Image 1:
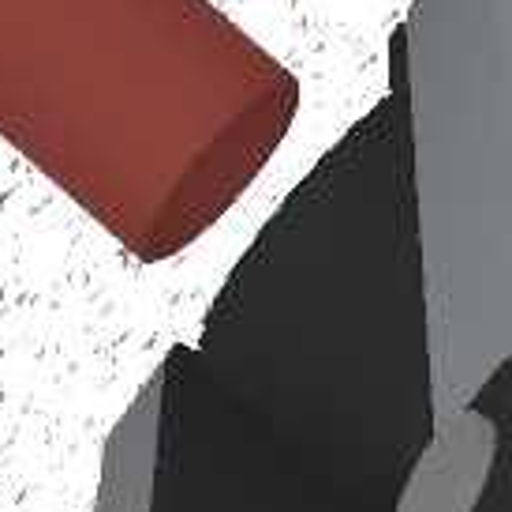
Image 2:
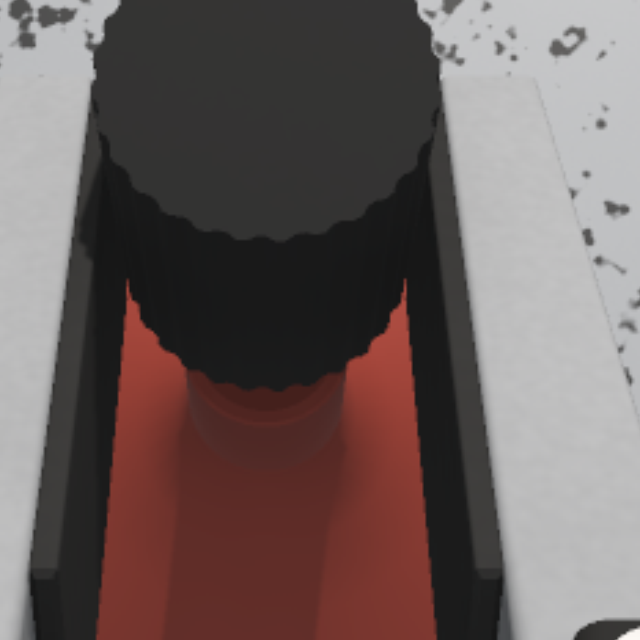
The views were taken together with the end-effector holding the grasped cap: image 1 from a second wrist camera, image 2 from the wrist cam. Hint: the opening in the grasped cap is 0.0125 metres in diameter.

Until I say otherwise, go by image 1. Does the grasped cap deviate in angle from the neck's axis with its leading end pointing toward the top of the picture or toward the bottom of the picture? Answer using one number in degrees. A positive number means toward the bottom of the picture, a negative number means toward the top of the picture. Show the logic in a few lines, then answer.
Leading end at [331, 213]
10 mm back along its center line: [495, 357]
If it were straight, that would be at [495, 357]
The difference has a component of 0.9 px toward the bottom of the picture
At about 22.39 px/mm, that's 0.9 / 22.39 = 0.0 mm
Its rear end leans asin(0.0 / 10) = 0° that way
So: 0
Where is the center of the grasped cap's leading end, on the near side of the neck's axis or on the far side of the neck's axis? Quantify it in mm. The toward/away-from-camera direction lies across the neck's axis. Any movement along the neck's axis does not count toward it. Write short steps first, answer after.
Image 1: leading end at [331, 213], neck at [223, 173]
Image 2: leading end at [266, 254], neck at [266, 344]
Let g be the gap along the axis, d the offset away from image 1's camera, and s the offset downward in image 1
s ≈ -1.8 mm
In image 1 it looks 4.9 mm out along the axis: 0.97 g + 0.25 d = 4.9
In image 2 it looks 5.6 mm out along the axis: 0.32 g + 0.86 d - 0.39 s = 5.6
Solving: g = 4.0 mm, d = 4.2 mm
So: far side, 4.2 mm
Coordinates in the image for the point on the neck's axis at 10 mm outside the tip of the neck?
[390, 320]
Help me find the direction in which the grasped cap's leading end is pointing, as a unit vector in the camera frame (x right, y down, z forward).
[-0.73, -0.65, 0.21]
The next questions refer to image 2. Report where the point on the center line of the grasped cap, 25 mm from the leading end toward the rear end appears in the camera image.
[266, 78]
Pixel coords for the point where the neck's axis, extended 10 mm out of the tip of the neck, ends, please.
[266, 289]
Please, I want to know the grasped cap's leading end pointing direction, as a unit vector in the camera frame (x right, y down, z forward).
[0.00, 0.40, 0.92]
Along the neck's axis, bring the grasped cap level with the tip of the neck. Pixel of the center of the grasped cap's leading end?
[266, 277]
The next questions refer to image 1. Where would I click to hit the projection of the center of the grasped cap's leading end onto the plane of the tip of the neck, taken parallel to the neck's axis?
[267, 157]
